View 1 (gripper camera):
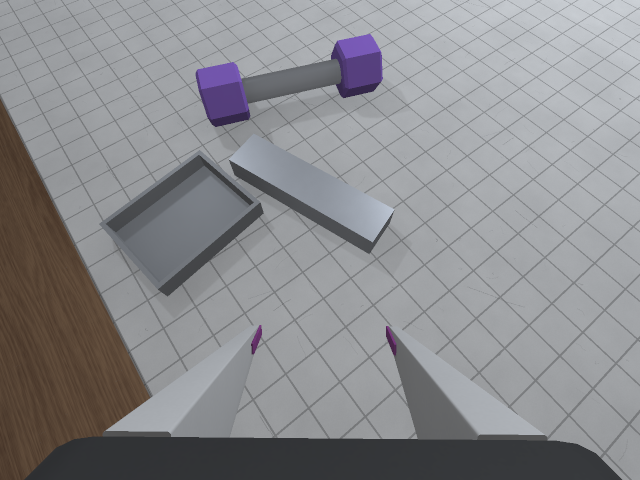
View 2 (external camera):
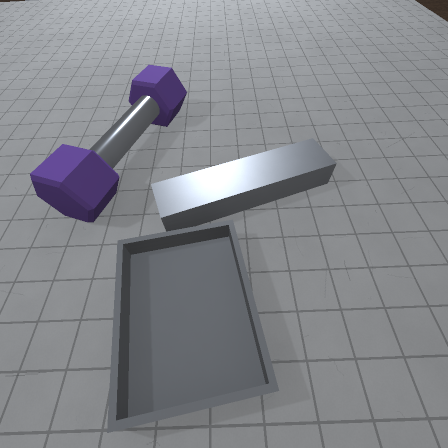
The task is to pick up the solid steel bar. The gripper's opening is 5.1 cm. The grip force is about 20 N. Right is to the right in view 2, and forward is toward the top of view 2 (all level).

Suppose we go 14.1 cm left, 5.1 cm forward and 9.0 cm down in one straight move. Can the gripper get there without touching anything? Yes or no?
Yes
